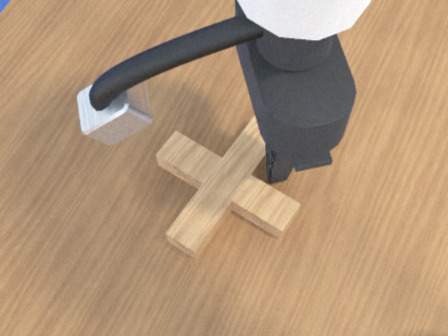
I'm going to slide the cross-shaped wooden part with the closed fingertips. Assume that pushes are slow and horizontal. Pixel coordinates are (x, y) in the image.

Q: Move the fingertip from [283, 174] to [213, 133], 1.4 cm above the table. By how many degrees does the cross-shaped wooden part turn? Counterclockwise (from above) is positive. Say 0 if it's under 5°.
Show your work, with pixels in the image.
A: In the image, it goes mostly left.
The center of mass is at [227, 184].
The push's line passes above the center of mass.
Pushing left, above the center of mass, turns it counterclockwise.
Answer: 44
